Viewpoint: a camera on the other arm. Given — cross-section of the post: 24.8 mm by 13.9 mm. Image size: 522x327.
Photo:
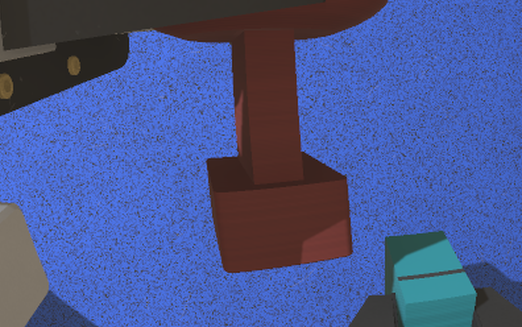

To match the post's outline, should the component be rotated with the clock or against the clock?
with
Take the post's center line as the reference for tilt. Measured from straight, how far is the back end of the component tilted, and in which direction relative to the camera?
12.4°, away from the camera
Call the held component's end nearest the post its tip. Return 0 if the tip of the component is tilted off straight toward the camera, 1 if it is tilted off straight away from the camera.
0
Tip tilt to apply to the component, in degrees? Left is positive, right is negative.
+2.7°
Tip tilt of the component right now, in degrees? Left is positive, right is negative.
-2.7°
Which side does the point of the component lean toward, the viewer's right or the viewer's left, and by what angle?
The viewer's right, 2.7°
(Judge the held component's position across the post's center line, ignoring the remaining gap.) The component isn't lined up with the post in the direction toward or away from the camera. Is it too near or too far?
Too far
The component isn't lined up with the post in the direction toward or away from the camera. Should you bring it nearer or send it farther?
Nearer
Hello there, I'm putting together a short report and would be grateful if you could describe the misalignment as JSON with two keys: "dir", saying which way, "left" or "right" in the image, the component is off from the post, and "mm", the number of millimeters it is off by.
{"dir": "left", "mm": 32.3}
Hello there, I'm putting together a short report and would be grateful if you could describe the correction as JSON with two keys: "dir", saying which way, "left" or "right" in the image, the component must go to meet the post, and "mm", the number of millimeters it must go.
{"dir": "right", "mm": 32.3}
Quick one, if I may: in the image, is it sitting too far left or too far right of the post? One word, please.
left
